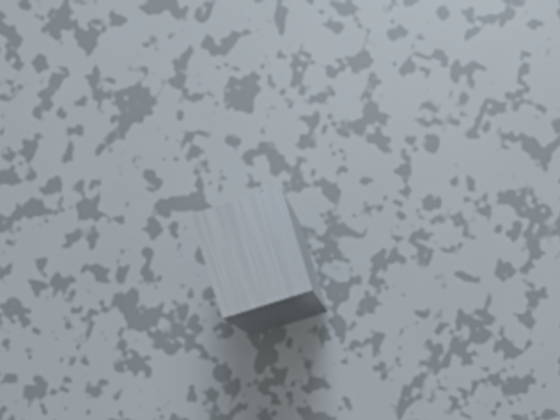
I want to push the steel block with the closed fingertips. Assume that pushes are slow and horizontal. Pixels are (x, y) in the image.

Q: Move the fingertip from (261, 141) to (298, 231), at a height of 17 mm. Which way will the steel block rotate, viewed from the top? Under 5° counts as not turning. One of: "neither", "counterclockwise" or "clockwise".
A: clockwise
